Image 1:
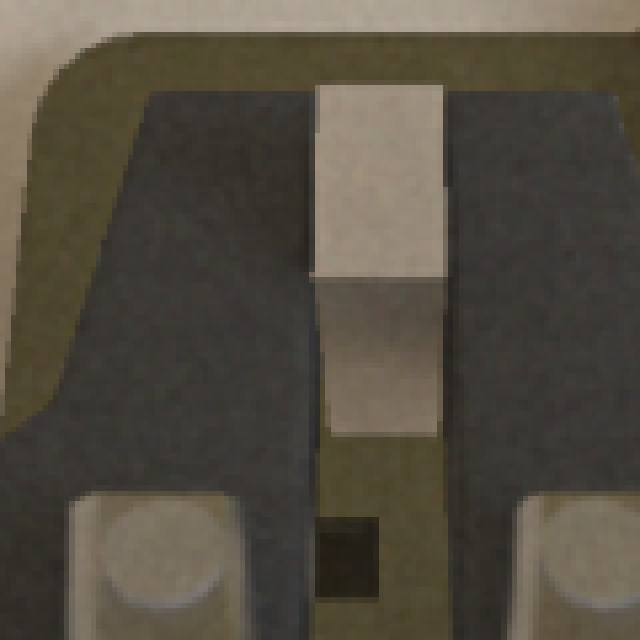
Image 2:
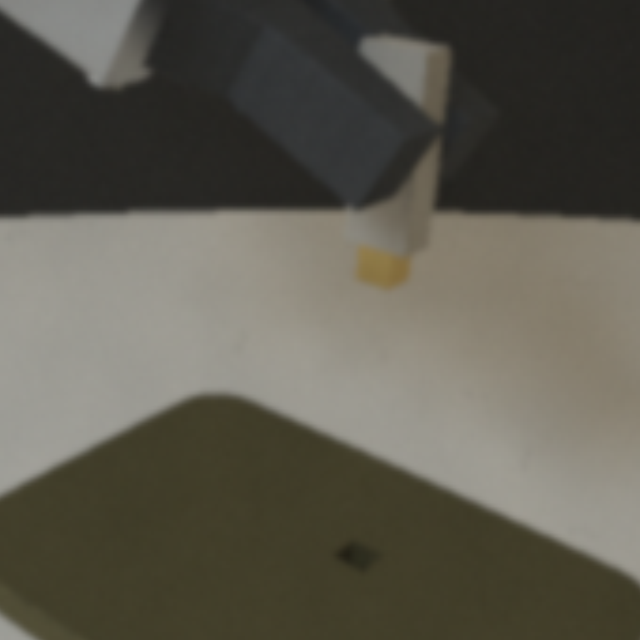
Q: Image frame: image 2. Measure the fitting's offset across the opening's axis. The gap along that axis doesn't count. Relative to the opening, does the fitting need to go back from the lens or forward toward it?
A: Back from the lens, 3.0 mm.
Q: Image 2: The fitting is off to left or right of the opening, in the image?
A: Left
